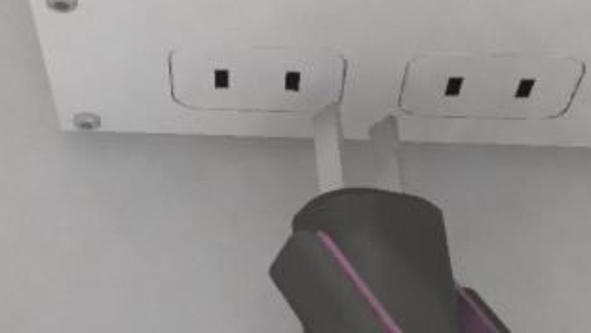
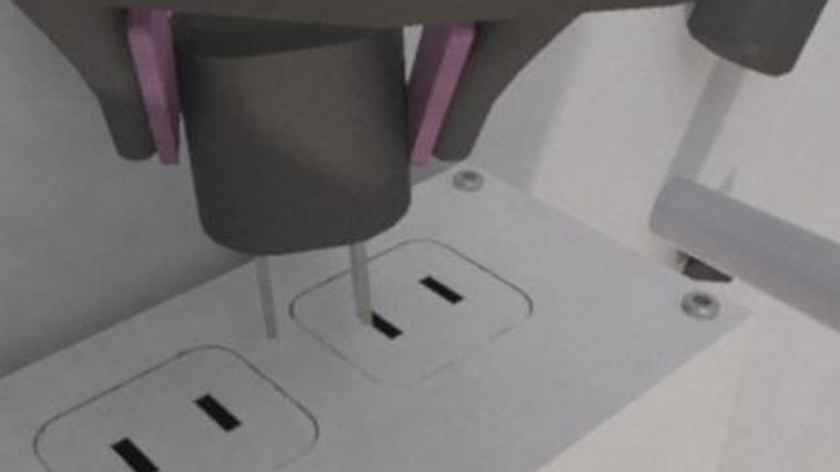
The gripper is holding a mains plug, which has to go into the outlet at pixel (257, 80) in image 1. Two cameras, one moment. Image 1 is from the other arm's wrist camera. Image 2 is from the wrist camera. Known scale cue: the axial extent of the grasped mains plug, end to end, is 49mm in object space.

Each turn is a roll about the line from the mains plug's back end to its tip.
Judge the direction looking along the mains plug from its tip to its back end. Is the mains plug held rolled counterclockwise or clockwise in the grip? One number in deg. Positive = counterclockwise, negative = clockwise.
-6.6

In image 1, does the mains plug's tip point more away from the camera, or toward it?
Away
